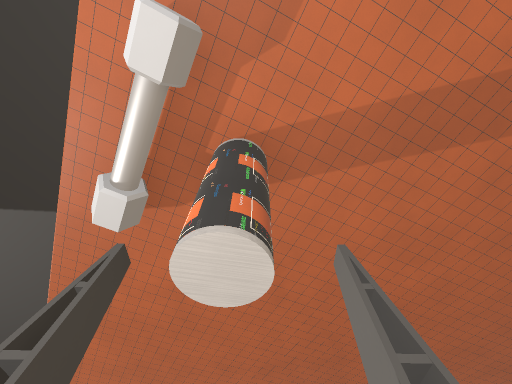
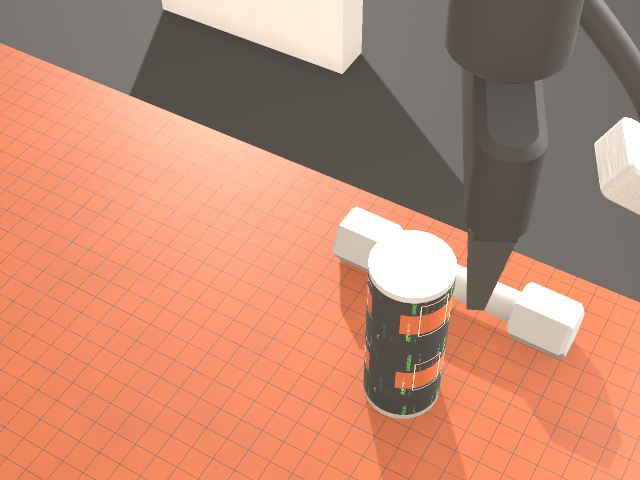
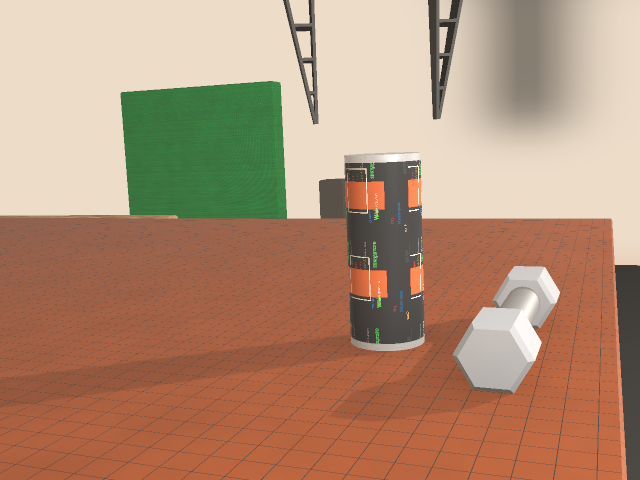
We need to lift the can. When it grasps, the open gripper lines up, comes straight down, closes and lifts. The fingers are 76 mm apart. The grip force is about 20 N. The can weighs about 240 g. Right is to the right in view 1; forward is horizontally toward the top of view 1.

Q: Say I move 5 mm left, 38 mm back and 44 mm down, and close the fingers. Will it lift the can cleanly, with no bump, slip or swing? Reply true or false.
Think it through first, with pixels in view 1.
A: Open fingertips: (168, 249) and (297, 250)
Their height above the table: 112 mm
Way in: clear.
The fingers overlap it by 22 mm from their tips.
Width at the pads: 52 mm
Once gripped, the pads press on it head-on.
Weight: about 240 g
Center of mass: (233, 202), 5 mm horizontally from the middle of where it's gripped
The pads can hold that.
Answer: true

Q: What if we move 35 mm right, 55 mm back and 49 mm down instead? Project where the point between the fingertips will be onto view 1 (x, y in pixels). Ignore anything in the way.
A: (297, 264)

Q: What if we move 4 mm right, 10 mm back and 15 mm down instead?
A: (243, 247)
